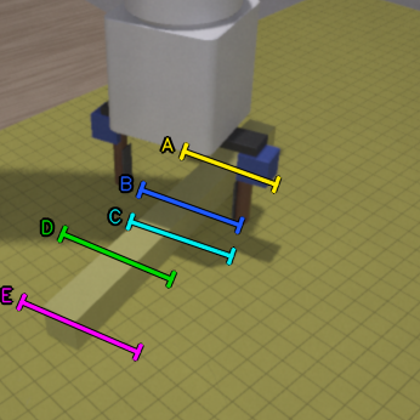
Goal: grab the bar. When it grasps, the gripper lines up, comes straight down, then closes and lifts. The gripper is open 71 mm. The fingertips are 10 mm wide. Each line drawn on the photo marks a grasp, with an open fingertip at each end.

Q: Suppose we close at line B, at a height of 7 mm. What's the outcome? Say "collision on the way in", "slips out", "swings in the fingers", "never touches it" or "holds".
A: holds
